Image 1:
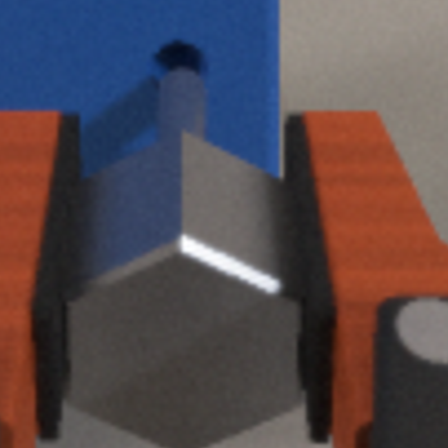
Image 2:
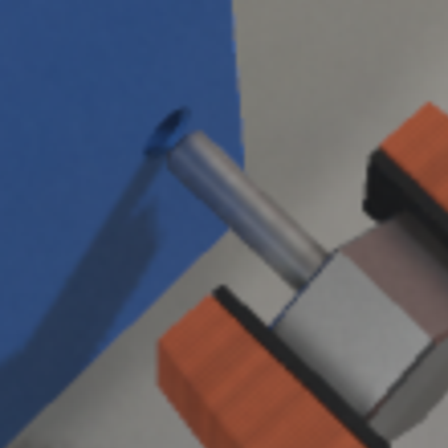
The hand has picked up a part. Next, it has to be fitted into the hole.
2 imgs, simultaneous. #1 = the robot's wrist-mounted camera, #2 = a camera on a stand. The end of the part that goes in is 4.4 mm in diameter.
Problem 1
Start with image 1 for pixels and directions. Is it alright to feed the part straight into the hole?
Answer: No. Tilt the part's rear end 3° right and 3° to the near side, pivoting on its tip. Move the part 0.0010 m to the near side. Then guide it straight in.
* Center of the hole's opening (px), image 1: (177, 68)
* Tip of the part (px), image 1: (182, 86)
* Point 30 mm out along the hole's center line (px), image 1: (197, 307)
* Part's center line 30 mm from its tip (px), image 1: (183, 353)
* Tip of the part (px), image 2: (182, 147)
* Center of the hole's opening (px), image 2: (166, 134)
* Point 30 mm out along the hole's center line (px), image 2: (424, 352)
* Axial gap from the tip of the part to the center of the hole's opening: 0.0014 m
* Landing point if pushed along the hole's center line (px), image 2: (170, 137)
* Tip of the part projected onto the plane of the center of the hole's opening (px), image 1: (181, 77)
